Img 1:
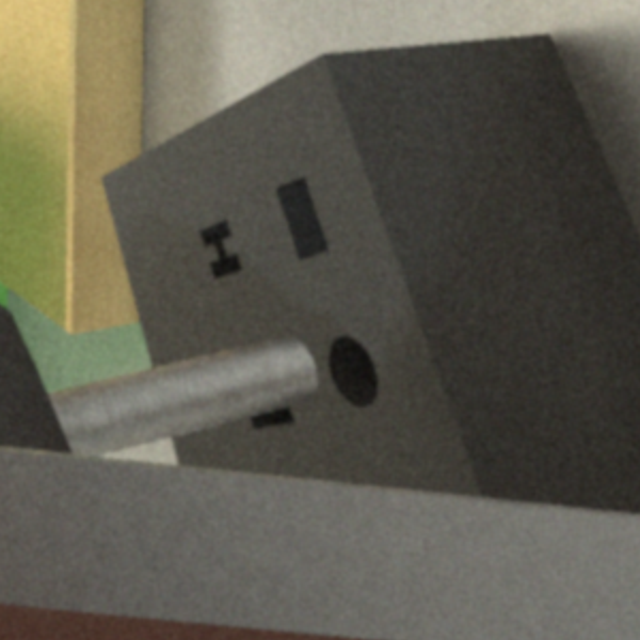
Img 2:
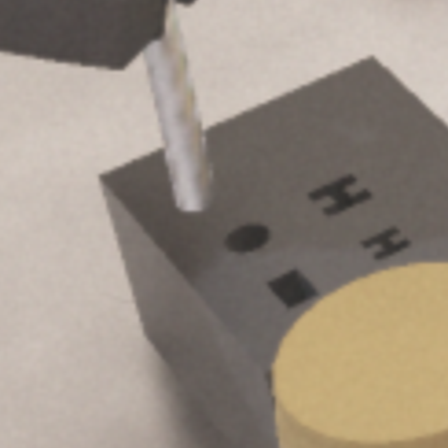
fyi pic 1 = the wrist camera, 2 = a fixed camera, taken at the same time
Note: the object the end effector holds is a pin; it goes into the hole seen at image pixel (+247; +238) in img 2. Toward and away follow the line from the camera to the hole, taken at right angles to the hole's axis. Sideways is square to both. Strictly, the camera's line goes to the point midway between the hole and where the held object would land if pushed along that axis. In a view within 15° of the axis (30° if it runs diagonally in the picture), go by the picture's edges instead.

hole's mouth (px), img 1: (352, 371)
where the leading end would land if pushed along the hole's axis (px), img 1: (389, 348)
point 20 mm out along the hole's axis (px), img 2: (214, 108)
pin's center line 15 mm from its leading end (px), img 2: (174, 96)
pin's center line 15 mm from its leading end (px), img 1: (129, 410)

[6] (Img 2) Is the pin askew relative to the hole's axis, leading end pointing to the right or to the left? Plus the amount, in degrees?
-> 2° left

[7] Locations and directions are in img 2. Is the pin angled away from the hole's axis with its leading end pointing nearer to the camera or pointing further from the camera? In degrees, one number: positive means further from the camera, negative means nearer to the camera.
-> -2

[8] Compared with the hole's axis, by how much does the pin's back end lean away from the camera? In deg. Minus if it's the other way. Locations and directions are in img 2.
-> 2

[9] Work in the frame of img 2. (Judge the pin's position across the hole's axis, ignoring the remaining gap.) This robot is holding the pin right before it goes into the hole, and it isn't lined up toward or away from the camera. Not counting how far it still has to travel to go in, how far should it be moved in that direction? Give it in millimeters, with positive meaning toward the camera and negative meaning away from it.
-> -2.5 mm
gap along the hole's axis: 9.5 mm
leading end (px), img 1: (295, 368)
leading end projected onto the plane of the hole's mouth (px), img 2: (213, 260)
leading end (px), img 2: (197, 199)
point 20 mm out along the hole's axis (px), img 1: (151, 415)

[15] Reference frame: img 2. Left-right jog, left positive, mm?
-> -4.6 mm
